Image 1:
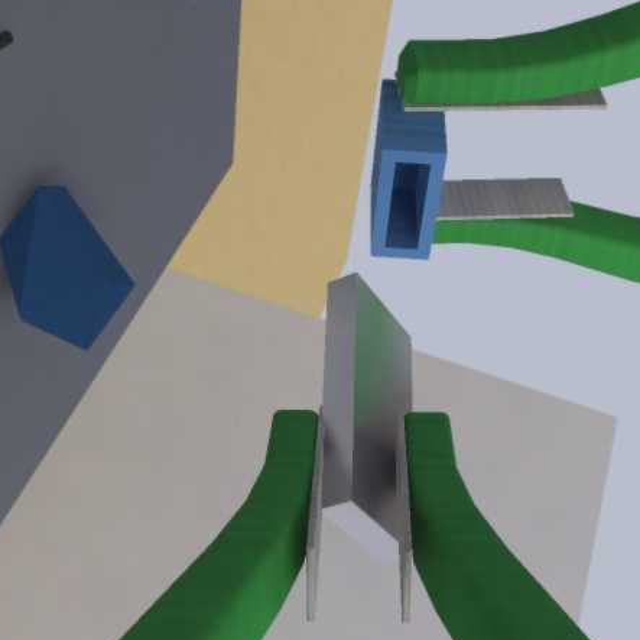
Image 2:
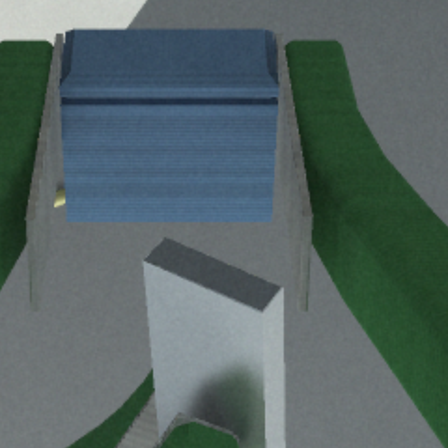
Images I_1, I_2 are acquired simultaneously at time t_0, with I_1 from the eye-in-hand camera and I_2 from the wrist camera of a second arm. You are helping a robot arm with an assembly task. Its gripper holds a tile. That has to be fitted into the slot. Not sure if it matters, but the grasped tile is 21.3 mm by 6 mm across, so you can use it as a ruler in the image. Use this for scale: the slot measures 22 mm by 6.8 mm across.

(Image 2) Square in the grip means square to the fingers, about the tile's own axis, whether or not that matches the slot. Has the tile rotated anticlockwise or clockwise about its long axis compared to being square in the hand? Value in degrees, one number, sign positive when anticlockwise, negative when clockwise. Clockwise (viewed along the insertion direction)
30
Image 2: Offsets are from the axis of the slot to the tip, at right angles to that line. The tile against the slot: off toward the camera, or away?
away
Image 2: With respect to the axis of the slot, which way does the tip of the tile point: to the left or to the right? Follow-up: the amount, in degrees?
Left, 3°
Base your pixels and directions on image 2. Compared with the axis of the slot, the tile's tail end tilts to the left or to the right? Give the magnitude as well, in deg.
Right, 3°
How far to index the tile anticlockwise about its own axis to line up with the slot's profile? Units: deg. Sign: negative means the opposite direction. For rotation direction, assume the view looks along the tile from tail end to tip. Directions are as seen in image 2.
-34
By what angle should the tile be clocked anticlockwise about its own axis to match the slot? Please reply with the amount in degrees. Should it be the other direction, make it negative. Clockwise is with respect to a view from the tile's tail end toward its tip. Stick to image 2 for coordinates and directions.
-34
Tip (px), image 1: [370, 310]
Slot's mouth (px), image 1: [407, 207]
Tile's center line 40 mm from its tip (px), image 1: [369, 496]
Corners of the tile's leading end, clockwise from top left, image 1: [327, 281], [356, 270], [411, 336], [383, 345]
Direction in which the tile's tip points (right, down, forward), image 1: [0.01, -0.80, 0.60]
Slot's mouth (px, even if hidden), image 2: [169, 191]
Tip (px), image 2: [211, 272]
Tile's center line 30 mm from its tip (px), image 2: [218, 405]
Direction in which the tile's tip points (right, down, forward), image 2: [-0.06, -0.83, -0.55]
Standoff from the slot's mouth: 22.1 mm
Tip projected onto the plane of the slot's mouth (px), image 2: [214, 160]
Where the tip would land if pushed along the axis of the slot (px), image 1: [371, 229]
